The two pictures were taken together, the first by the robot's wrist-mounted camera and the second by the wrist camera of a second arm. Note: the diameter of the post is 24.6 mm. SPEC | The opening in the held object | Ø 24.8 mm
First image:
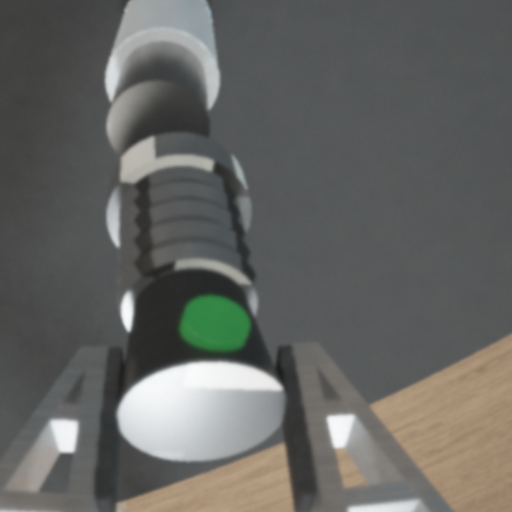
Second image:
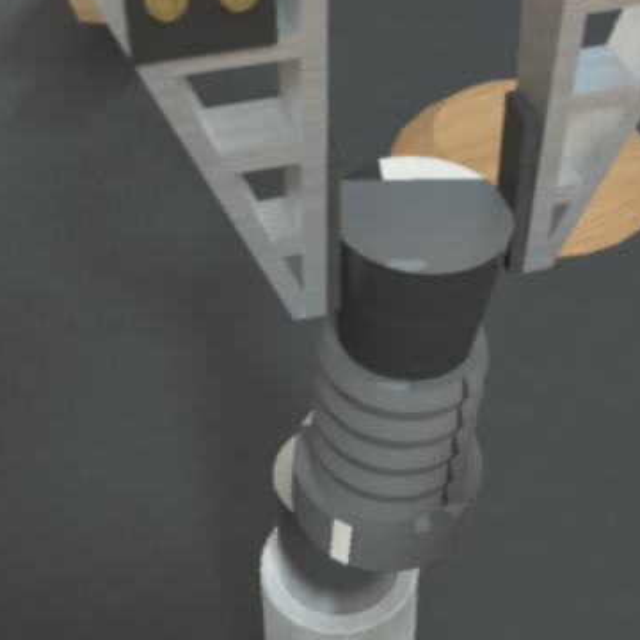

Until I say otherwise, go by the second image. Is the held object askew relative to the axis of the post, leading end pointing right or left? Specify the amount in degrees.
Left, 4°

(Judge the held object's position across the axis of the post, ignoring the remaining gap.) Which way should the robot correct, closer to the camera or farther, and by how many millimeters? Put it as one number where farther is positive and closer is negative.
+11.3 mm

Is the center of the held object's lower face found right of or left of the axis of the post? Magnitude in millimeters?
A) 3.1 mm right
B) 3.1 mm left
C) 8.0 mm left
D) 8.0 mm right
D

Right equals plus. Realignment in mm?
-8.0 mm

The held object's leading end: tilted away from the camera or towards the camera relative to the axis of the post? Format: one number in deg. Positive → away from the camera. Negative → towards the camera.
-1
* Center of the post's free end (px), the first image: (158, 128)
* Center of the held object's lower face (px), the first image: (176, 192)
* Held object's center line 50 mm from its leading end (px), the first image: (195, 351)
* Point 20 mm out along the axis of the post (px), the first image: (155, 171)
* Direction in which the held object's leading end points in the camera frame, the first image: [-0.11, -0.57, 0.81]
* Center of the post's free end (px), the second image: (339, 471)
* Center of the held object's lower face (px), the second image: (383, 494)
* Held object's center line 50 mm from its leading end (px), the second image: (411, 285)
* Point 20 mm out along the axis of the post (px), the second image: (338, 399)
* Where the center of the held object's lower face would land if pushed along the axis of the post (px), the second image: (382, 521)
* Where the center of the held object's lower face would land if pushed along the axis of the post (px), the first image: (177, 175)
